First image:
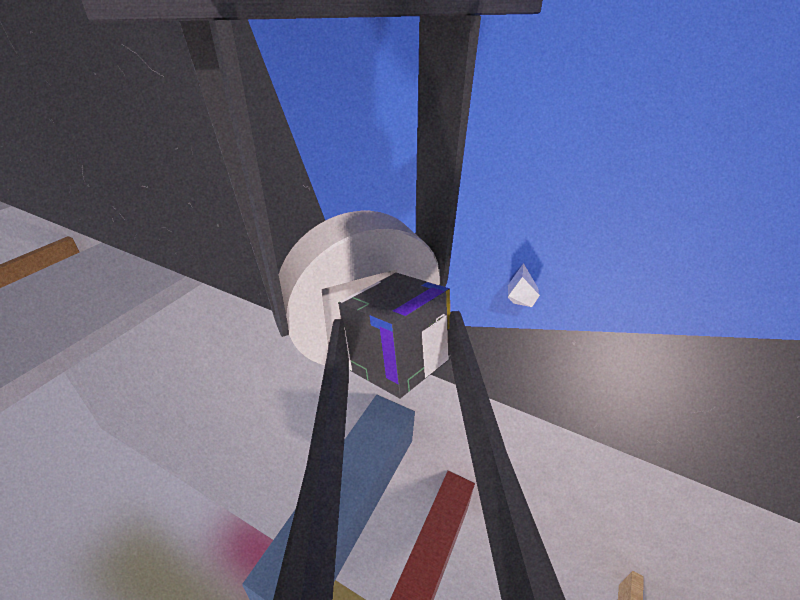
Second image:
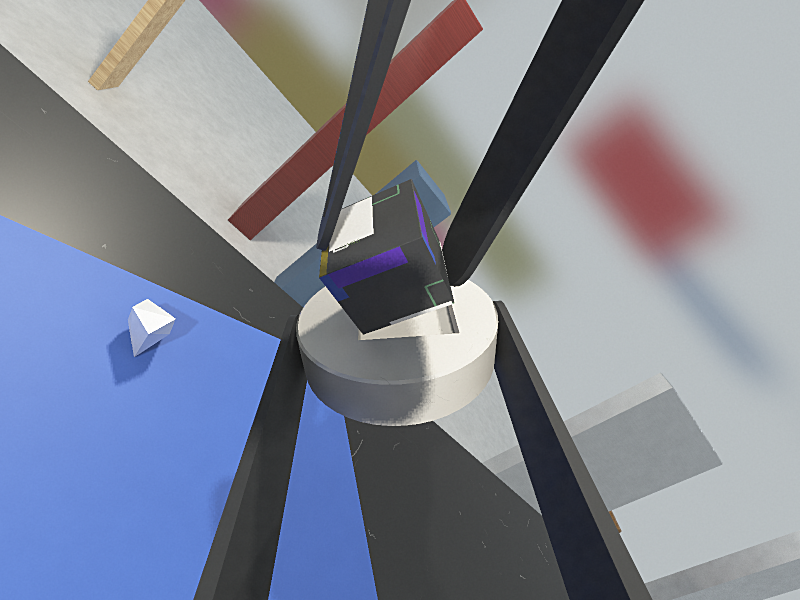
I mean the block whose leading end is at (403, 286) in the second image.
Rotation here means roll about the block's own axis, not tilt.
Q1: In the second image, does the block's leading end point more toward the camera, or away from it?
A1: Away
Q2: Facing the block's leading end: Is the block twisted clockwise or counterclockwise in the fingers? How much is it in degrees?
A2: Clockwise, 2 degrees
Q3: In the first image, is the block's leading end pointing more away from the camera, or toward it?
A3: Away
